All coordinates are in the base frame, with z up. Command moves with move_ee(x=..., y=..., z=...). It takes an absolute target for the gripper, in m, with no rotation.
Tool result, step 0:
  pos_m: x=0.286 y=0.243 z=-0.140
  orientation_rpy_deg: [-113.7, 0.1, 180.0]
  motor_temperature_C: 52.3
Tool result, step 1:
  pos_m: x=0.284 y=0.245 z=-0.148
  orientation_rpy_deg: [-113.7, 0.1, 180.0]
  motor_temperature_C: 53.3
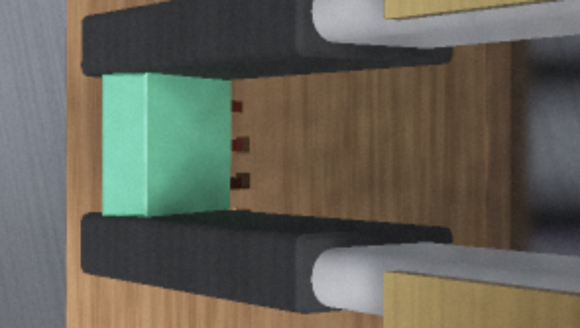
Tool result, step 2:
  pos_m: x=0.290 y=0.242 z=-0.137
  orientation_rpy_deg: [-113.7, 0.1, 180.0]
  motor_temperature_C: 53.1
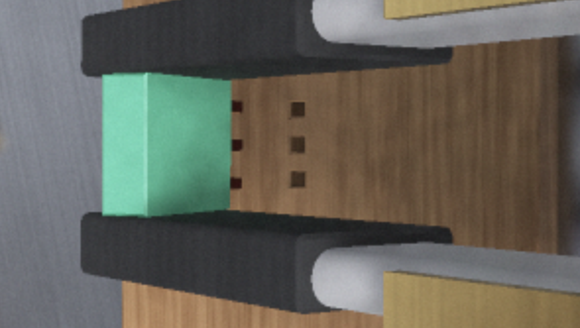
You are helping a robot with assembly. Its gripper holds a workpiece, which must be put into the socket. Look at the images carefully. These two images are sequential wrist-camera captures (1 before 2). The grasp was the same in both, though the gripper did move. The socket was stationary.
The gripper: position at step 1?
x=0.284 y=0.245 z=-0.148

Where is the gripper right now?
x=0.290 y=0.242 z=-0.137

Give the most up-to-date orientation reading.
[-113.7, 0.1, 180.0]
